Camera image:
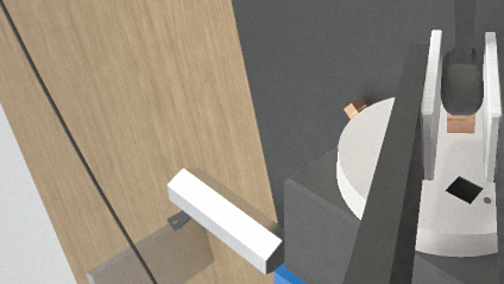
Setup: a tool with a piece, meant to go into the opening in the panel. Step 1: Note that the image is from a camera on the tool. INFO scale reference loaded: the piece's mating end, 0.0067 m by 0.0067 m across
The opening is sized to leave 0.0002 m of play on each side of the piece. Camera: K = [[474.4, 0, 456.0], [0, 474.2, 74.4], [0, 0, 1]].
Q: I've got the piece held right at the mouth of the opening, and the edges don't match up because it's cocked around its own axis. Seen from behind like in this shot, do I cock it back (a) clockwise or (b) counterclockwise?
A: a

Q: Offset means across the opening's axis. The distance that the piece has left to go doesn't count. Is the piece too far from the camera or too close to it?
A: Too far from the camera, by 4.3 mm.

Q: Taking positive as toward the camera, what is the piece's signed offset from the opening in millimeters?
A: -4.3 mm

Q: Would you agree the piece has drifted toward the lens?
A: No

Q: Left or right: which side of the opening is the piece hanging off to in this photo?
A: left

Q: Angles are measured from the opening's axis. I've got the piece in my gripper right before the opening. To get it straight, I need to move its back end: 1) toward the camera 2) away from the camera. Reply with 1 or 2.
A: 2

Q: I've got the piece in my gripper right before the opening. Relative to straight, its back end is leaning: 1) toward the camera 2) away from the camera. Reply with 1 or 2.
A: 1

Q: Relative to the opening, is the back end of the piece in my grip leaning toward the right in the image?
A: No

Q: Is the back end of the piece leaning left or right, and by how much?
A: Left, 7°
